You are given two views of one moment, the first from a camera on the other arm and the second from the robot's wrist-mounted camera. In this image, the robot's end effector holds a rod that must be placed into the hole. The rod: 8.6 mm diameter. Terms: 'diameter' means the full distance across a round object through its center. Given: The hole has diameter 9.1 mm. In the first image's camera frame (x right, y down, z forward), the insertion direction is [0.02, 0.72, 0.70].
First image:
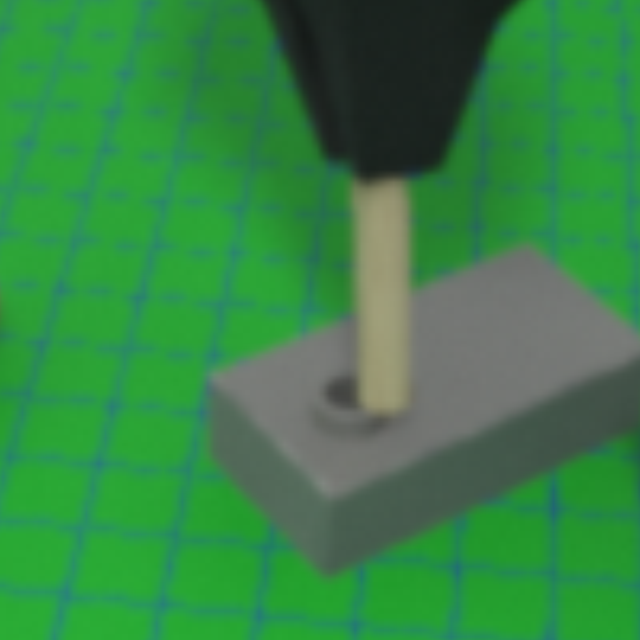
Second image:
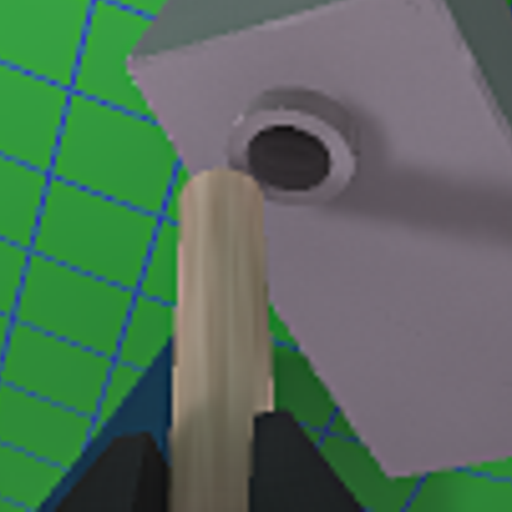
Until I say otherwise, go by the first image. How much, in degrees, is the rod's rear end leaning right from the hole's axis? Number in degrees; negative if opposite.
-5
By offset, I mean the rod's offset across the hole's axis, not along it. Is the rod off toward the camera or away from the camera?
toward the camera
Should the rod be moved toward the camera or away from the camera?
away from the camera
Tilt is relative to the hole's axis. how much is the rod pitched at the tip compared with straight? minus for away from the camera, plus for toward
+16°
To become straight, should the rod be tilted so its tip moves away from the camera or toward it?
It should be tilted so its tip moves away from the camera.
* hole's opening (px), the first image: (350, 393)
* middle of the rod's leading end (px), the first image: (385, 401)
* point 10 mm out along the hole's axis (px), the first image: (354, 347)
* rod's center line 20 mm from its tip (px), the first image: (382, 288)
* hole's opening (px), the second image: (288, 159)
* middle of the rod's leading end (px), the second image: (221, 199)
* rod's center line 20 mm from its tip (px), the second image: (222, 317)
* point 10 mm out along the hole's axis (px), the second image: (264, 214)
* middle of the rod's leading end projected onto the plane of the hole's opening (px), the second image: (230, 182)
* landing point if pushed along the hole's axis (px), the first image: (383, 416)
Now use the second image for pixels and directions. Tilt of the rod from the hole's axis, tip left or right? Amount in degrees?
15° left
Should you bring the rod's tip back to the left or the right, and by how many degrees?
The right, 15°
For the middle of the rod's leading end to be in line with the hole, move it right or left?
right
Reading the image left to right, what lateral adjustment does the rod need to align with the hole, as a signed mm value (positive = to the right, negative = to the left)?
+4.6 mm
